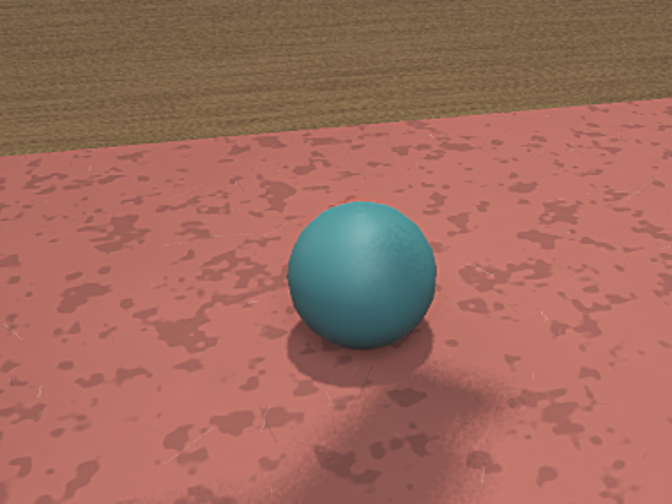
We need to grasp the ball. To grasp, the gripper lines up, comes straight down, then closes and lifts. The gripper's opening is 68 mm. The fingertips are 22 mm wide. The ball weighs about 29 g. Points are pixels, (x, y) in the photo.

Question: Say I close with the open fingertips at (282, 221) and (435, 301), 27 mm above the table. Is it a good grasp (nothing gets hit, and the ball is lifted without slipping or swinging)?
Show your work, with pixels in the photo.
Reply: Way in: clear.
The fingers overlap it by 18 mm from their tips.
Width at the pads: 43 mm
Once gripped, the pads press on it about 10° from head-on.
Weight: about 29 g
Center of mass: (362, 275), 0 mm horizontally from the middle of where it's gripped
The pads can hold that.
Answer: Yes
